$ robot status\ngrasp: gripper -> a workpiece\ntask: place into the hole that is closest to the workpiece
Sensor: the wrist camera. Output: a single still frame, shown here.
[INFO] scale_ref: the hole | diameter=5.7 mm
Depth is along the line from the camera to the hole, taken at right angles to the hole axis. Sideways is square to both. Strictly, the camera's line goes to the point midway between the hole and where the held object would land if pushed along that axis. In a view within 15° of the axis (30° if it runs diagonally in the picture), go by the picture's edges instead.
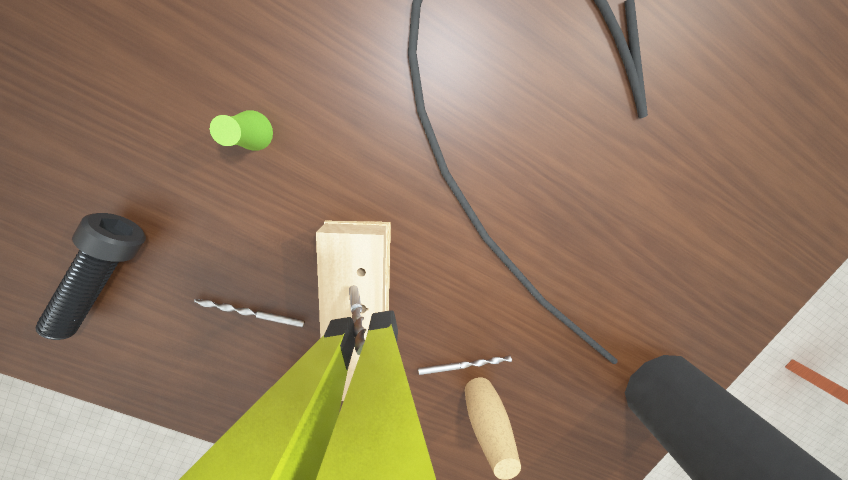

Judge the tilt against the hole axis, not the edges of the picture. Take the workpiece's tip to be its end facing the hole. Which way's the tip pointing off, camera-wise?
Away from the camera.

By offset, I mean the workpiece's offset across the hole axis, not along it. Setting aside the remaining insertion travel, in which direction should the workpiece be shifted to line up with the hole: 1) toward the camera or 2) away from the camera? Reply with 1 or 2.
2

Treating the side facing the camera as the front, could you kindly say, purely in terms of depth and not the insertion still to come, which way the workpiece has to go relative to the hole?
Toward the back

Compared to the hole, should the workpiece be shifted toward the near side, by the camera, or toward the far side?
Toward the far side, 1.1 mm.

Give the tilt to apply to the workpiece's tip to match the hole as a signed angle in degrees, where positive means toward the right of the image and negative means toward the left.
+7.7°
